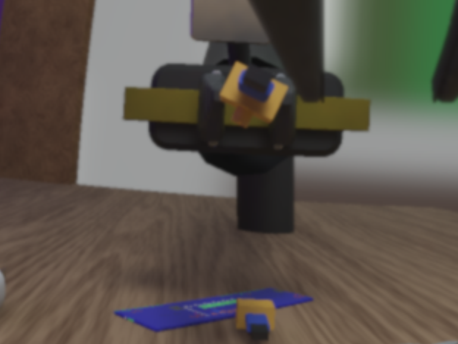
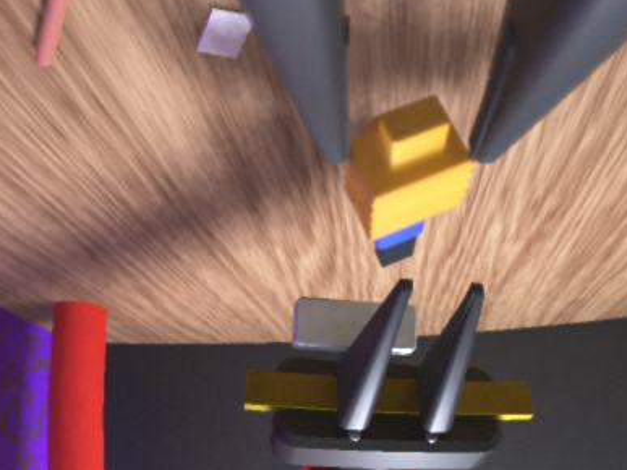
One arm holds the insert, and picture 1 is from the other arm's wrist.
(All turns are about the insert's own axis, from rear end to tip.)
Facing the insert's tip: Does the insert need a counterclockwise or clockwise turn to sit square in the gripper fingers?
counterclockwise
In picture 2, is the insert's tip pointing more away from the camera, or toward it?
away
